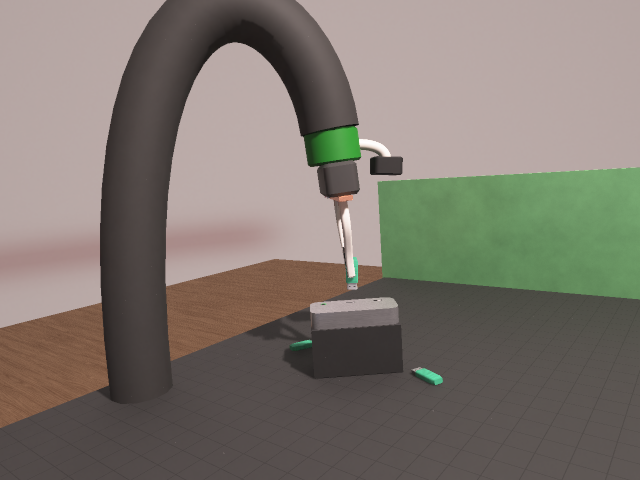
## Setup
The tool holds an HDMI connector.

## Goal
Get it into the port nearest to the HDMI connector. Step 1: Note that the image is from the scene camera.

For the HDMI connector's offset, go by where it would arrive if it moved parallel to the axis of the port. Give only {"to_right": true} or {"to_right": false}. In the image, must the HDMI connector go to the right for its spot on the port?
{"to_right": false}
